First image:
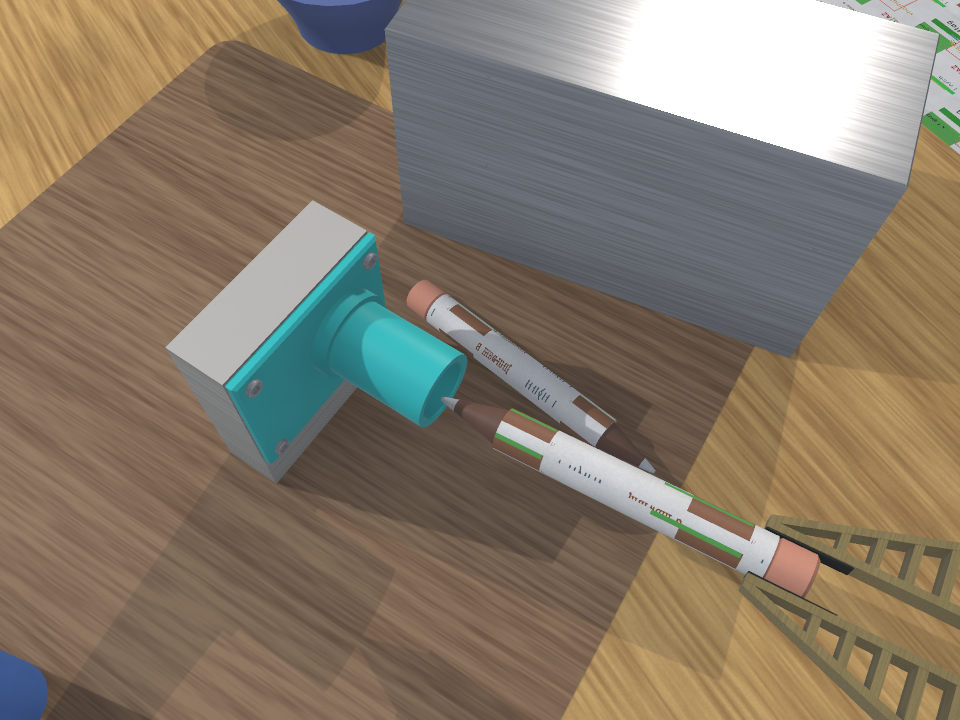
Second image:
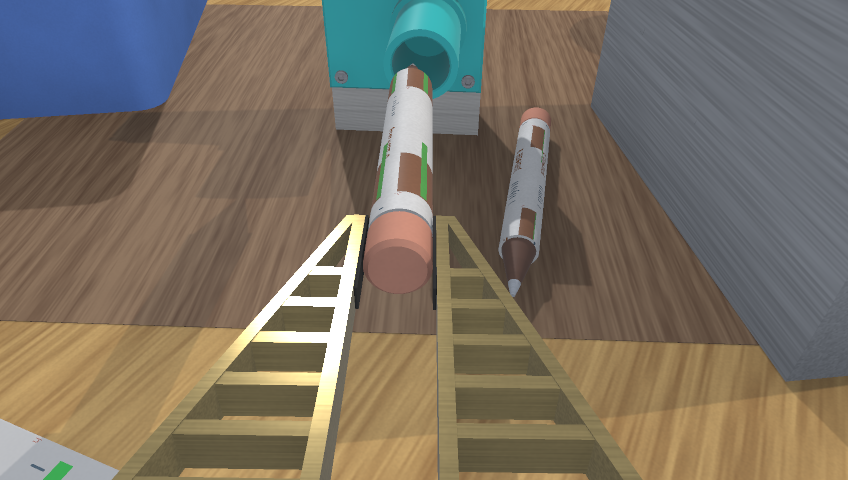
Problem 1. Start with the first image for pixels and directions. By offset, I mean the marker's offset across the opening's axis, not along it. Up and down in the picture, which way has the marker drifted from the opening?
Down
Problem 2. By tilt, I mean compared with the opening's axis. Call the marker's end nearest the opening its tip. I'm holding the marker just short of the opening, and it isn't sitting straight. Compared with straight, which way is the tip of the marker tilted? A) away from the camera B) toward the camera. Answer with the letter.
A
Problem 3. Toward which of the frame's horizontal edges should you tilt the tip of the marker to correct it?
Toward the top edge
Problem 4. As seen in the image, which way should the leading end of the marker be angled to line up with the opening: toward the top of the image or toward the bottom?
top
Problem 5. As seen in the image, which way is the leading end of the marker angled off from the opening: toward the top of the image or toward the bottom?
bottom
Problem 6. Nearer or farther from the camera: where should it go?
farther
